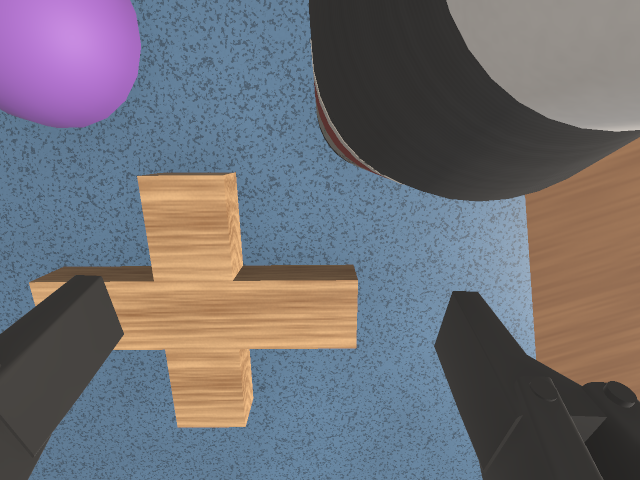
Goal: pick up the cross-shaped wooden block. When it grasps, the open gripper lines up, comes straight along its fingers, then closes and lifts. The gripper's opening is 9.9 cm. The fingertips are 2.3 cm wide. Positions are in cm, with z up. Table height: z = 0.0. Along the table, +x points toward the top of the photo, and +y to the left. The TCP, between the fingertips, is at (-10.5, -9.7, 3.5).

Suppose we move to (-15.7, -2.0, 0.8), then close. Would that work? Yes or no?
No
